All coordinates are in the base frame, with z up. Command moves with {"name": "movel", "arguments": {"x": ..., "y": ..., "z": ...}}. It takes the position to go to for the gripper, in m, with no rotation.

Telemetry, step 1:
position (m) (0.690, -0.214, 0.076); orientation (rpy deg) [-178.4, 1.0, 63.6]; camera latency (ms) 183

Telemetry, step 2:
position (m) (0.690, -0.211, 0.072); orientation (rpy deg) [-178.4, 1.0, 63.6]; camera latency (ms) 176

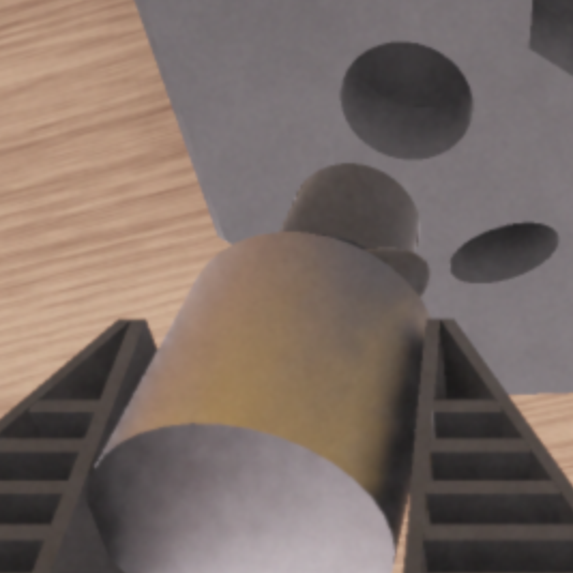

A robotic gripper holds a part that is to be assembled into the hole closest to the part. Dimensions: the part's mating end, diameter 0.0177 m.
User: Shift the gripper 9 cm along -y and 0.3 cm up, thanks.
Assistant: {"name": "movel", "arguments": {"x": 0.690, "y": -0.301, "z": 0.075}}
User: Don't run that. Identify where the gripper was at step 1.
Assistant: (0.690, -0.214, 0.076)
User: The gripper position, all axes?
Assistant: (0.690, -0.211, 0.072)
